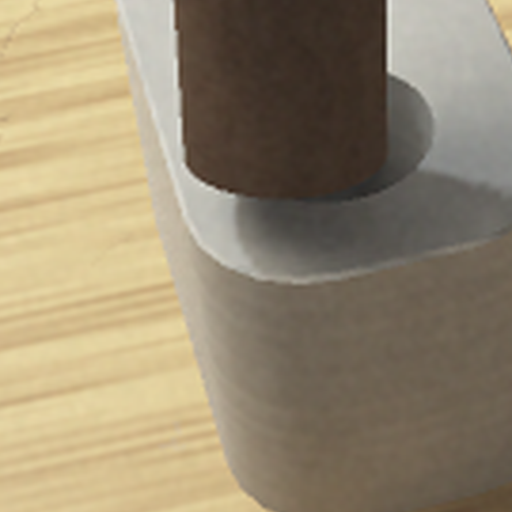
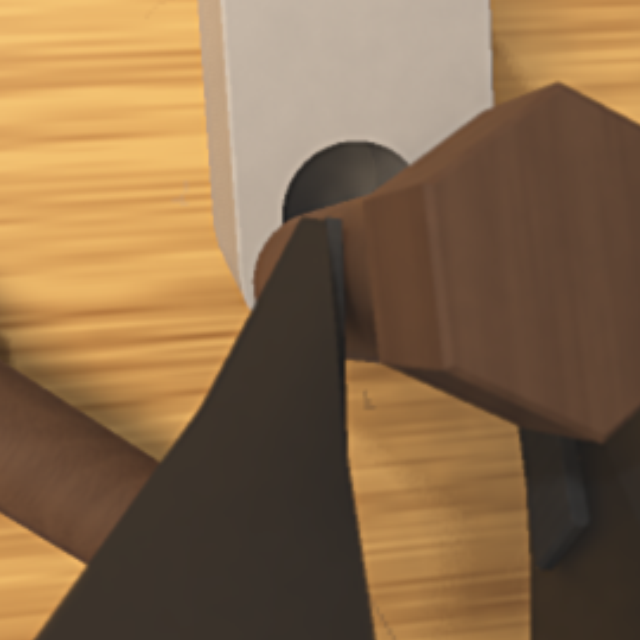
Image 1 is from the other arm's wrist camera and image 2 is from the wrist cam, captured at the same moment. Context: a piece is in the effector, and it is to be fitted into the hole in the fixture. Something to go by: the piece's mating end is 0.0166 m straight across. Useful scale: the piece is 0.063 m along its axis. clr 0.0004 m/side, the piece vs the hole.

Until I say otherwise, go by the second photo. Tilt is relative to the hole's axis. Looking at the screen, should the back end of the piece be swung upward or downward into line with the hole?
downward

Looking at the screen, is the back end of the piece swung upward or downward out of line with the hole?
upward

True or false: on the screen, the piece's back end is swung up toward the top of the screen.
True

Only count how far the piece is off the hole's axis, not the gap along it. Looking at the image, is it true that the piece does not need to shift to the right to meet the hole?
No

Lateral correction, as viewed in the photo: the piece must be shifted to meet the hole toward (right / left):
Right

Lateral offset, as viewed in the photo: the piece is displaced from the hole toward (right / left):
Left

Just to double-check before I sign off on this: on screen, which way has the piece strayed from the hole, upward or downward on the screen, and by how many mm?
Downward, 7 mm

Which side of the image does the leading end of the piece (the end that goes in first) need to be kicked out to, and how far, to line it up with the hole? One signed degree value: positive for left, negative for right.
-6°
